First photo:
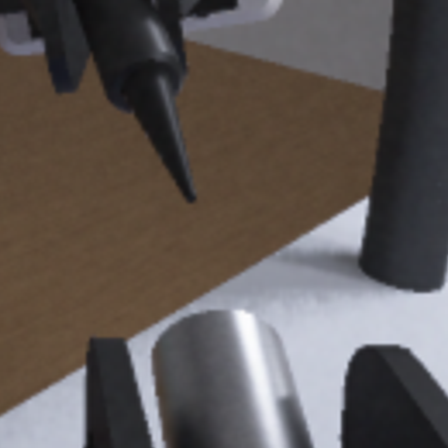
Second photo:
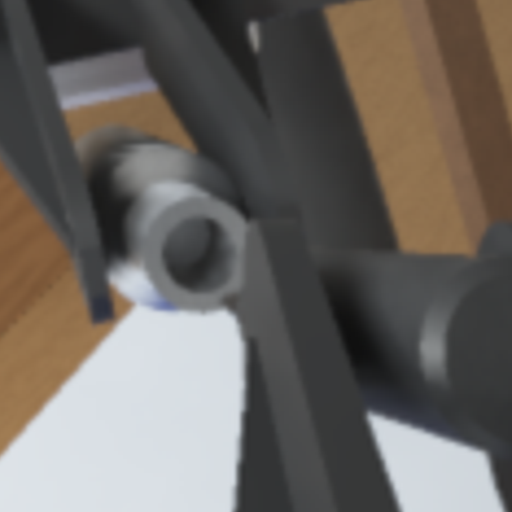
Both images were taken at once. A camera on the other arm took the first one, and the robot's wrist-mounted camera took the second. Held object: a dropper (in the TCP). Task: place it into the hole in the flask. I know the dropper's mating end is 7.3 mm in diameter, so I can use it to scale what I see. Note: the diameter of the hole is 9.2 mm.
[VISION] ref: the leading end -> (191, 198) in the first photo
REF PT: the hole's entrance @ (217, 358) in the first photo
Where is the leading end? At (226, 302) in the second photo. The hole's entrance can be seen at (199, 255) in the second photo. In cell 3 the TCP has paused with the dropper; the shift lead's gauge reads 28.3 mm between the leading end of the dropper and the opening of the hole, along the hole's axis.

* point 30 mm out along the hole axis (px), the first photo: (178, 183)
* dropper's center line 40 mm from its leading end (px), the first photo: (121, 24)
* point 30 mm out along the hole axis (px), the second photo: (241, 291)
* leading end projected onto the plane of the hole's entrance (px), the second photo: (190, 266)
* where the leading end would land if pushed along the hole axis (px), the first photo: (230, 366)

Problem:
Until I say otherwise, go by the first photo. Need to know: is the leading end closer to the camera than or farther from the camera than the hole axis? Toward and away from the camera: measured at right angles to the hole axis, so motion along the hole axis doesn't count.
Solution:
farther

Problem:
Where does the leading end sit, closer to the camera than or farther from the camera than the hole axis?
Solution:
farther

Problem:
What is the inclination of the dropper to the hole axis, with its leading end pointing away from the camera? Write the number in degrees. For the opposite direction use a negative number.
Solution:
6.1

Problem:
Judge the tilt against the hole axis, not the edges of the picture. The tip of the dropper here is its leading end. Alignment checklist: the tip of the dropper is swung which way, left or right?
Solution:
right
